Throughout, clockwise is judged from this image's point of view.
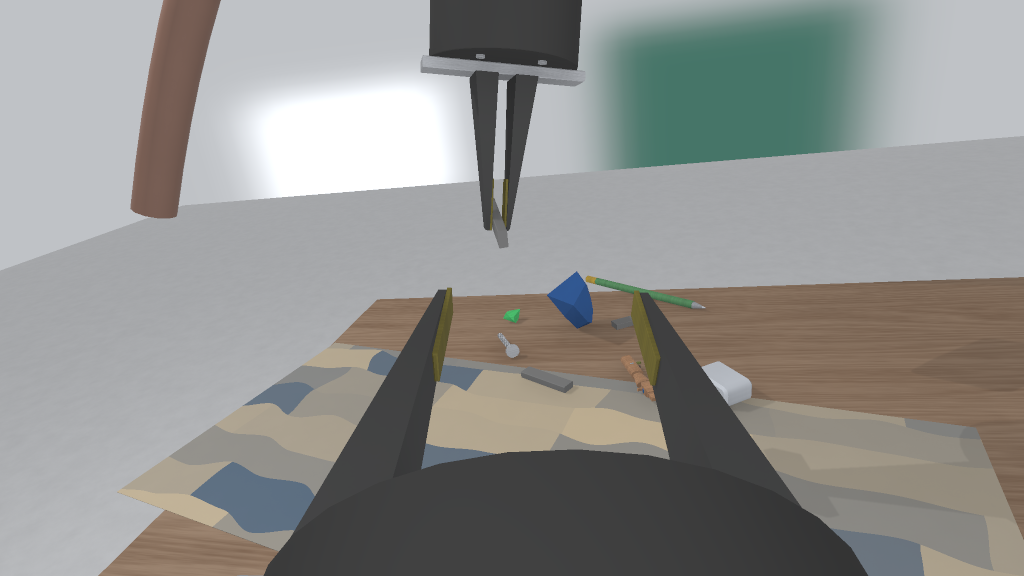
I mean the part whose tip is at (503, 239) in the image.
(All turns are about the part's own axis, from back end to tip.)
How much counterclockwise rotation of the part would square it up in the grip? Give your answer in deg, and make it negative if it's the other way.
-12

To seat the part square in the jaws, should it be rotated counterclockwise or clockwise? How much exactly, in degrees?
Clockwise, 12°
